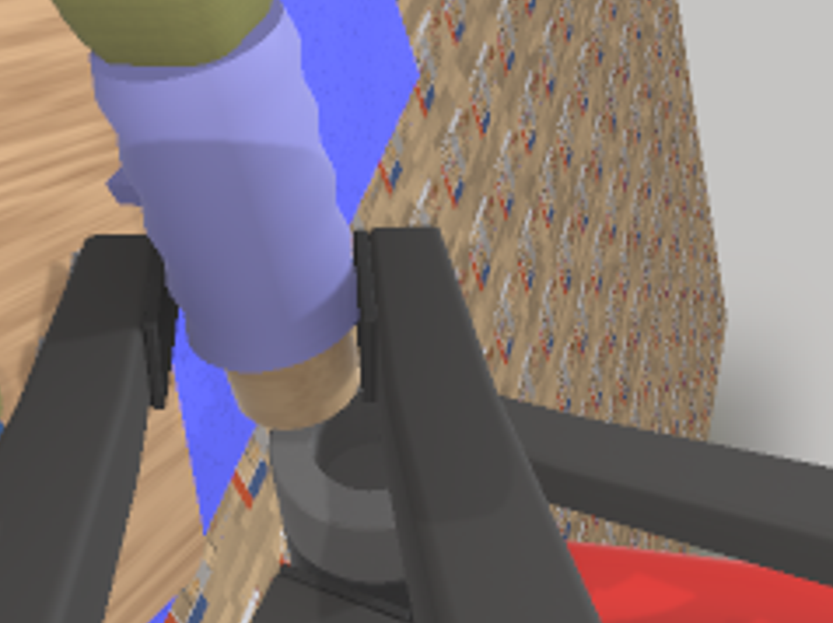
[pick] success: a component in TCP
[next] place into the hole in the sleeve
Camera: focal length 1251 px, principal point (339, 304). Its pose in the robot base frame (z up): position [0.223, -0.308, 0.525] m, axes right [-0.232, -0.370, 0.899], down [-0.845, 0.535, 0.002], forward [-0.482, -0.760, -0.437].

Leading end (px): (299, 385)
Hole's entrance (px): (372, 438)
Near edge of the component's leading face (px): (302, 427)
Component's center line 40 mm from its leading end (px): (200, 77)
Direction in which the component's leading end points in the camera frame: [0.21, 0.77, 0.61]
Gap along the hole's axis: 18 mm
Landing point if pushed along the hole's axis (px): (314, 475)
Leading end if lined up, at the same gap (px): (363, 348)
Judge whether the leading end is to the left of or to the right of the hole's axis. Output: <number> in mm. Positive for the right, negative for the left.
-8
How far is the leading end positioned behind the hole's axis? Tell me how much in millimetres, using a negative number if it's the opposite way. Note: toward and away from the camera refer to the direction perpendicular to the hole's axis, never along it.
-4
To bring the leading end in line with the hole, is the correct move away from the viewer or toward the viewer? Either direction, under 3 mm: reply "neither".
Away
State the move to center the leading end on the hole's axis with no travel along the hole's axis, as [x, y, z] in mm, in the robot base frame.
[0.4, -7.3, 5.2]
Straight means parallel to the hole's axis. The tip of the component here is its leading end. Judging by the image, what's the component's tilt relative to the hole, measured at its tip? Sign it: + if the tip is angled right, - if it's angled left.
7°
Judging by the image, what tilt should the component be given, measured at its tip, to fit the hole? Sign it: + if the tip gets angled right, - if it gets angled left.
-7°
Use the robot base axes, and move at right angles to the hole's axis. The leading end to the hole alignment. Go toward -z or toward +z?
+z
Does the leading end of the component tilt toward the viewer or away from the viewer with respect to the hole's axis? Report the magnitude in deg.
Toward, 9°
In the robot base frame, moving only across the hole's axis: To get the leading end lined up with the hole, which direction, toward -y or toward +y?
-y
